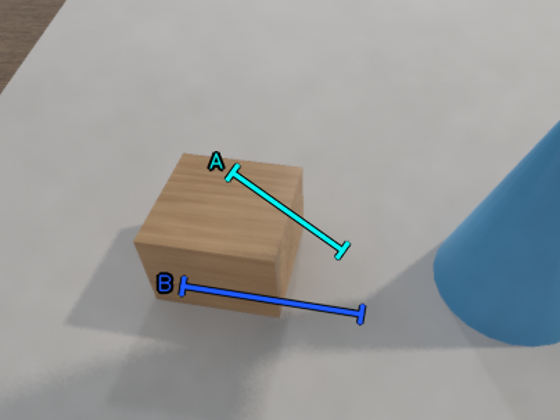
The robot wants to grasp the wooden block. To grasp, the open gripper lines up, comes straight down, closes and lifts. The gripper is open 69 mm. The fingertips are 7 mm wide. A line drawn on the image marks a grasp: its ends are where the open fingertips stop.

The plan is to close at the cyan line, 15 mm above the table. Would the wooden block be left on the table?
Yes.
